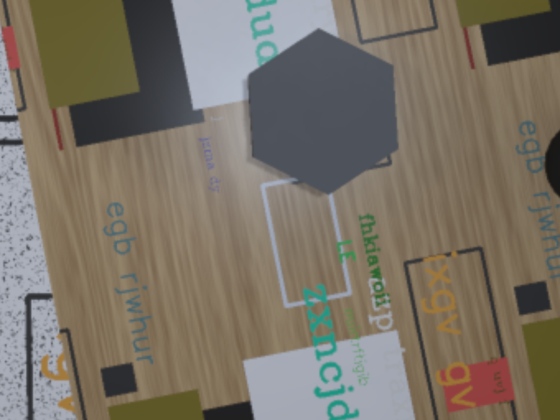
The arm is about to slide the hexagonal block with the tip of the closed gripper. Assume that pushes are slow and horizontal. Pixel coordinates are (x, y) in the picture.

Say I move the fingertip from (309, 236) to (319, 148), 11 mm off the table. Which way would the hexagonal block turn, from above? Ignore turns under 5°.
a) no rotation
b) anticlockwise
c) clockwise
a

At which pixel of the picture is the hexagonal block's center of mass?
(320, 112)

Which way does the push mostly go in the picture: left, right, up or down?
up
